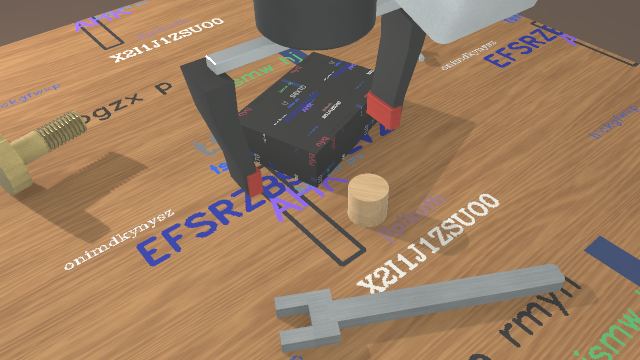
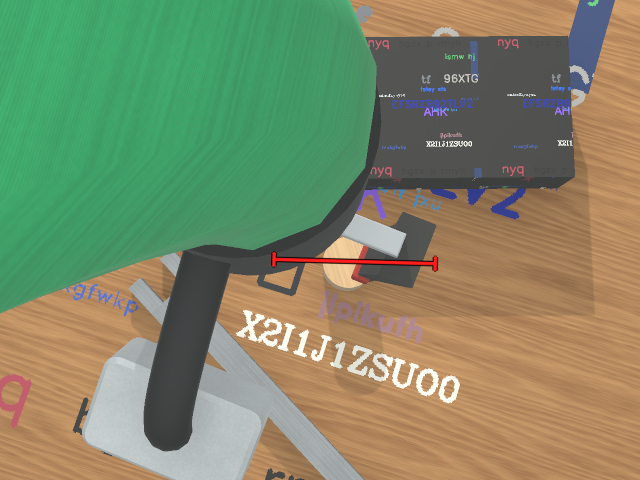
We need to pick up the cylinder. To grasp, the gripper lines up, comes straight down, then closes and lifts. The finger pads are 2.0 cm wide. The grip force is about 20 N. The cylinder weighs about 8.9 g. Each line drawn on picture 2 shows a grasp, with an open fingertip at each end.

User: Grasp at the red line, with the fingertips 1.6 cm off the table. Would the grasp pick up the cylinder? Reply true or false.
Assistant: true
